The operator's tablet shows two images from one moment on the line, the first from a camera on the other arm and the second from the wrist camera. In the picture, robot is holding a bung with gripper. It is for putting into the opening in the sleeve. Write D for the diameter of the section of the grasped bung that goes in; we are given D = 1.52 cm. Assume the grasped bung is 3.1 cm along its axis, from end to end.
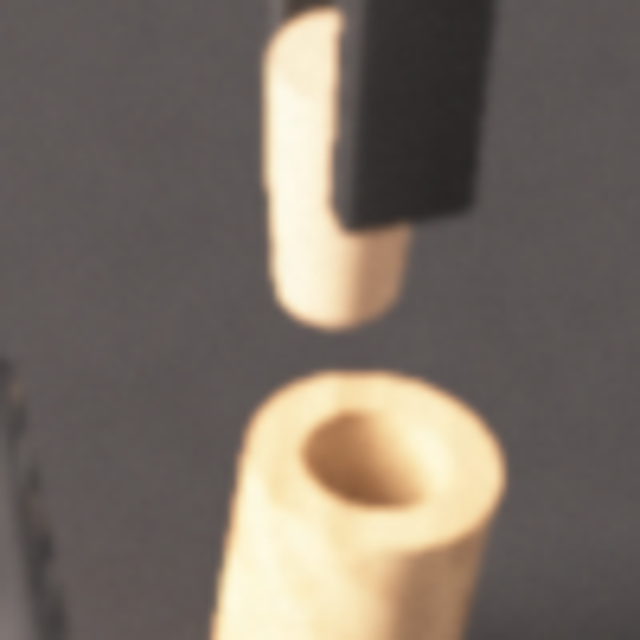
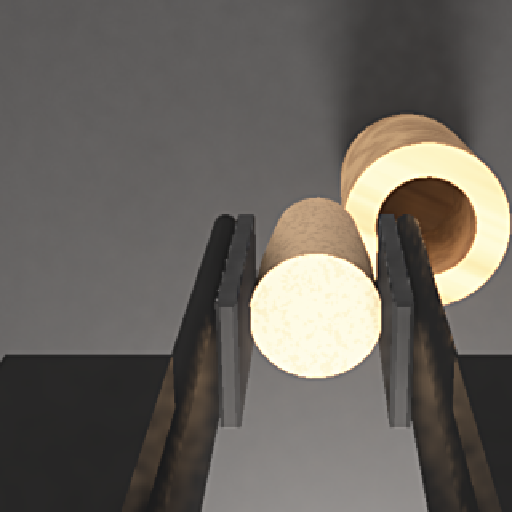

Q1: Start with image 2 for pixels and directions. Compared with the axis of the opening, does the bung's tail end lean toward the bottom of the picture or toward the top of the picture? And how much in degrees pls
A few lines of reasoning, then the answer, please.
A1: Tip at (316, 238)
30 mm back along its center line: (315, 315)
If it were straight, that would be at (313, 292)
The difference has a component of 23.3 px toward the bottom of the picture
At about 7.9 px/mm, that's 23.3 / 7.9 = 2.9 mm
Its tail end leans asin(2.9 / 30) = 6° that way, so its tip points toward the top of the picture
Answer: 6 degrees down

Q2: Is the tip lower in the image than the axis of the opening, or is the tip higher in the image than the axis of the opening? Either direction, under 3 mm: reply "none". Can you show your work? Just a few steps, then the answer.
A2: Tip at (316, 238), opening at (426, 226)
Gap along the axis ≈ 10.2 mm
Pushed straight in, it lands at (317, 224)
Its miss has a component of 2.0 px toward the top of the picture
Scale that way ≈ 6.15 px/mm
Offset = 2.0 / 6.15 = 0.3 mm
Answer: none

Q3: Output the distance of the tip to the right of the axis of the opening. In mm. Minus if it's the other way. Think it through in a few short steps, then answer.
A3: Tip at (316, 238), opening at (426, 226)
Gap along the axis ≈ 10.2 mm
Pushed straight in, it lands at (317, 224)
Its miss has a component of 108.8 px left
Scale that way ≈ 6.28 px/mm
Offset = 108.8 / 6.28 = 17.3 mm
Answer: -17.3
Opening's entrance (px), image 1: (373, 459)
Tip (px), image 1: (338, 283)
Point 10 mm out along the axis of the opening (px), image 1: (388, 391)
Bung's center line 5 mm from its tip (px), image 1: (341, 249)
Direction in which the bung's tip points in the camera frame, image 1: [0.08, 0.68, 0.72]
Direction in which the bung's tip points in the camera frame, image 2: [0.00, -0.34, 0.94]
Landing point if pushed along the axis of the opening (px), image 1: (326, 353)

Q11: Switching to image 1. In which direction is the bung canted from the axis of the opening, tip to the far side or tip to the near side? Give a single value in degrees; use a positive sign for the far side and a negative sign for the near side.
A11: 3
